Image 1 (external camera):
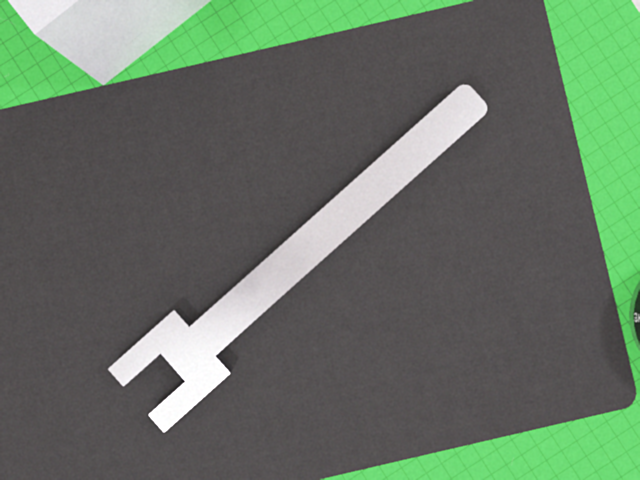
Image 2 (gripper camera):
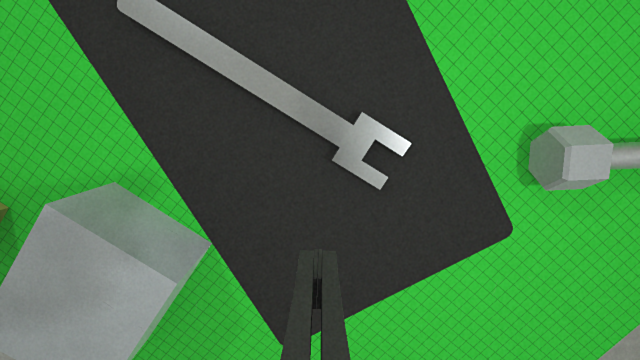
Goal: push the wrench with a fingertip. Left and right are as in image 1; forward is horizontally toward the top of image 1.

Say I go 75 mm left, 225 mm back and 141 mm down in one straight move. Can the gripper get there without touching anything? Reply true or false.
true
